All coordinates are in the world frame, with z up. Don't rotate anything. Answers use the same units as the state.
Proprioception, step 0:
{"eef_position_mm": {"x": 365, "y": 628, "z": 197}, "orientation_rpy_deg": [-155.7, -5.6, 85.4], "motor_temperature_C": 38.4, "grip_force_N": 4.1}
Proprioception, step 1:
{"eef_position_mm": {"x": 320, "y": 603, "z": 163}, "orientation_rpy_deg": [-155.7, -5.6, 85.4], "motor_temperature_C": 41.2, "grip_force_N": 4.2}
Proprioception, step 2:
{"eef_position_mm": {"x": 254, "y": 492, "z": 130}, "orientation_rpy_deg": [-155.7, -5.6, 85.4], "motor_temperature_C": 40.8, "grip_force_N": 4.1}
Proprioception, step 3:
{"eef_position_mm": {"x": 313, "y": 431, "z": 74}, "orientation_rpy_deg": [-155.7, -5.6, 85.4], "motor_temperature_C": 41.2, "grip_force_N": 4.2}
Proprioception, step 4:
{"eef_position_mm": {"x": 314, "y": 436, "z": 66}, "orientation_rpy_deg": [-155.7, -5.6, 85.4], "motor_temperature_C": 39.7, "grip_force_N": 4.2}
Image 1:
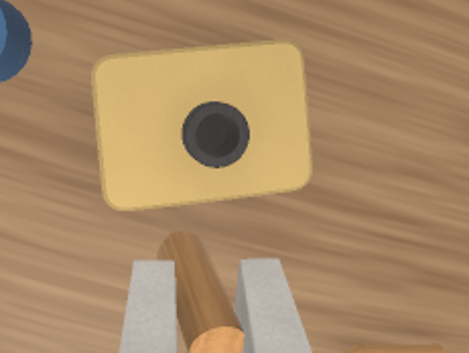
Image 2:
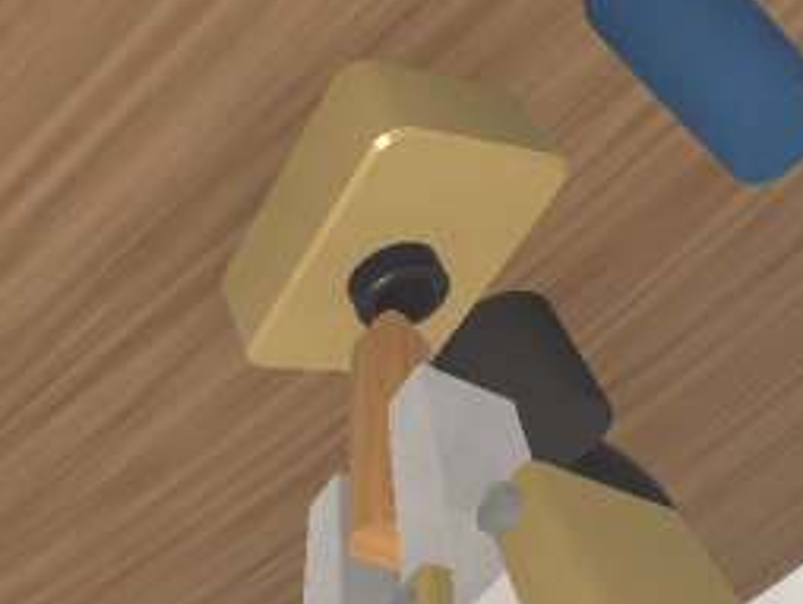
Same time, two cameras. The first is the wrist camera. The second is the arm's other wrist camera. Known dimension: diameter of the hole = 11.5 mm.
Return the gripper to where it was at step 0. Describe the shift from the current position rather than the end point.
{"x": 51, "y": 192, "z": 131}
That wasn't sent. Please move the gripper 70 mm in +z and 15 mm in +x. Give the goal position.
{"x": 329, "y": 436, "z": 136}
